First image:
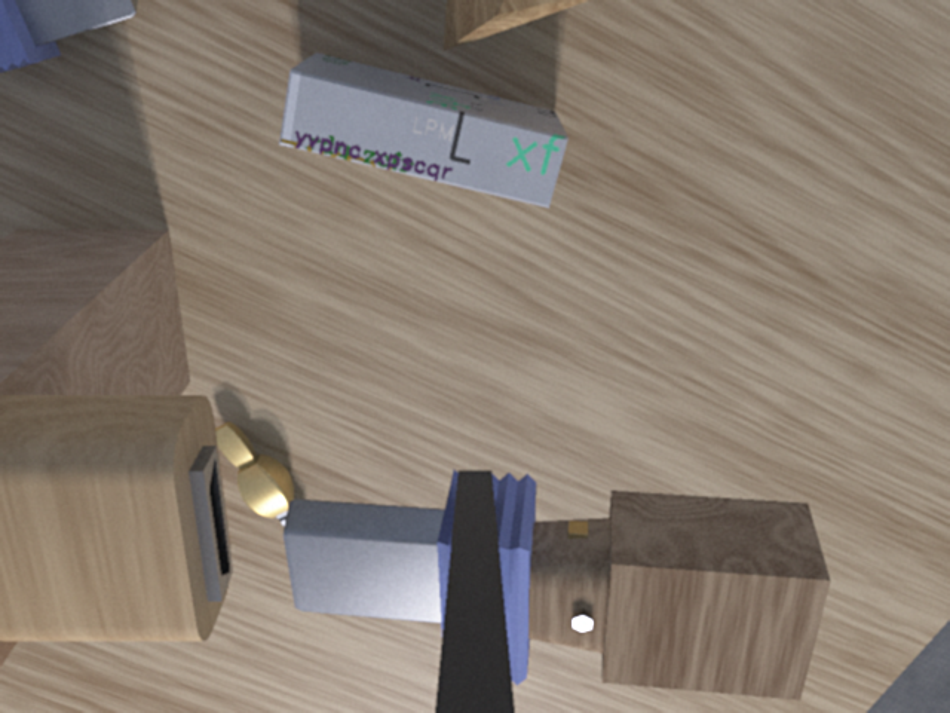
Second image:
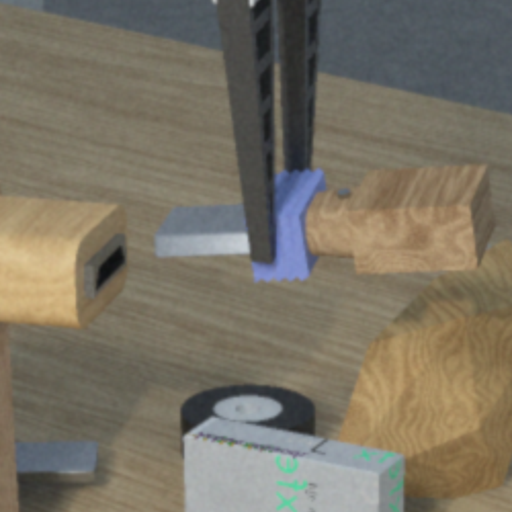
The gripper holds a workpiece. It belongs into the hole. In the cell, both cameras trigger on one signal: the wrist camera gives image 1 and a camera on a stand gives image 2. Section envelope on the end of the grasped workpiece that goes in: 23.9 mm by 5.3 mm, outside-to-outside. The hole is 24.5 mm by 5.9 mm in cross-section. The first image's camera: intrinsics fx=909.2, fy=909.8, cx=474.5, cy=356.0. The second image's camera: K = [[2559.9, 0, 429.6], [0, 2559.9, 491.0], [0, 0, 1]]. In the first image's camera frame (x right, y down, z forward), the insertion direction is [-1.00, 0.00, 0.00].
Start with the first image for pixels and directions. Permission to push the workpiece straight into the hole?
Not yet. Tilt the workpiece's rear end 4° toward the top of the picture and 6° further from the camera, pivoting on its tip. Turn it 7° clockwise, as seen from its rear end. Move the workpiece 6 mm toward the top of the picture and 9 mm further from the camera. Then slide it straight in.

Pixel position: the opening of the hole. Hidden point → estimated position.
[219, 524]

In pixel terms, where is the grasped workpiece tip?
[293, 562]

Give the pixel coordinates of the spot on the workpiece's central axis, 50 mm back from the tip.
[590, 584]

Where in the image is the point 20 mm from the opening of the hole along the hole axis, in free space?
[330, 524]

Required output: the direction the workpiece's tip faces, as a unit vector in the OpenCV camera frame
[-0.99, -0.05, 0.11]

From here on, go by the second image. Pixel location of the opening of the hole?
[110, 265]

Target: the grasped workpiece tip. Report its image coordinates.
[165, 230]

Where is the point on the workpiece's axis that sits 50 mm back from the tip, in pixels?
[352, 221]

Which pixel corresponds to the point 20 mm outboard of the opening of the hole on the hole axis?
[184, 271]

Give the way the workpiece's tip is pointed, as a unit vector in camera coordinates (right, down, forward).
[-0.97, 0.02, 0.23]

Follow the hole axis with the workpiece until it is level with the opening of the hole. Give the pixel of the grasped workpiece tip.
[108, 225]

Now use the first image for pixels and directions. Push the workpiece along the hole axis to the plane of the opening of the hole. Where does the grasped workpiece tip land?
[202, 562]

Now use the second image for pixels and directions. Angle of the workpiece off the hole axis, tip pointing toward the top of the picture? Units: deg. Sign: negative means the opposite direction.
-7

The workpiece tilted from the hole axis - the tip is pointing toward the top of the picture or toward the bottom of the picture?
Down

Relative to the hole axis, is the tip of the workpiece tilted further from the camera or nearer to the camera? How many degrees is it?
Further, 2°
